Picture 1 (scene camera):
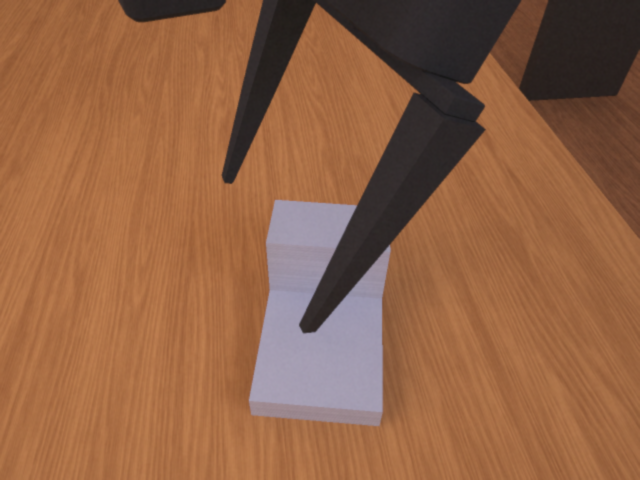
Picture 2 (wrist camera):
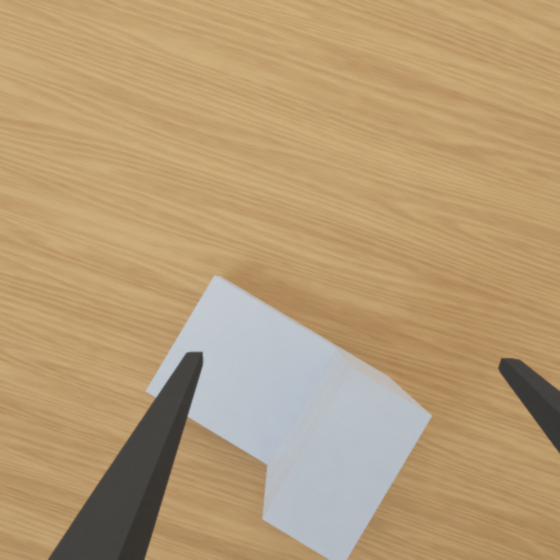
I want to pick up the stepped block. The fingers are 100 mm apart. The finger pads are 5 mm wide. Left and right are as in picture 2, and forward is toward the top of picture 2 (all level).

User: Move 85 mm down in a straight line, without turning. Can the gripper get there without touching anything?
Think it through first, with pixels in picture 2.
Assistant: Path of the gripper's tip: (350, 359) to (323, 328)
Height above the table: 51 mm to -34 mm
After 36 mm, a finger hits the stepped block at (221, 344).
Answer: No.
